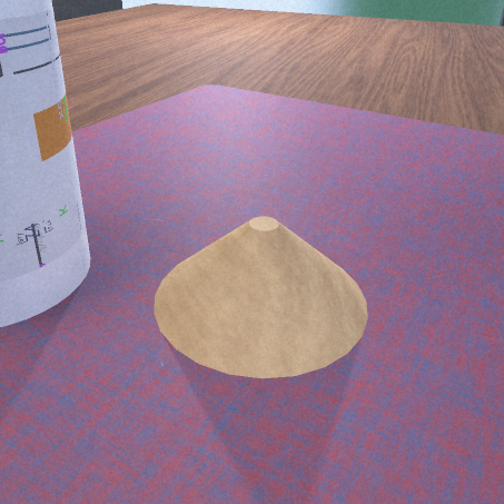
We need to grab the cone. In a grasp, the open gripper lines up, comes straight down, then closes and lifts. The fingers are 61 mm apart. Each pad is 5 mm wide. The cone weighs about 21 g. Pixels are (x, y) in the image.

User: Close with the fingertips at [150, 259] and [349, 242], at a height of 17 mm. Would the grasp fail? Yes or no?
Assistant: Yes
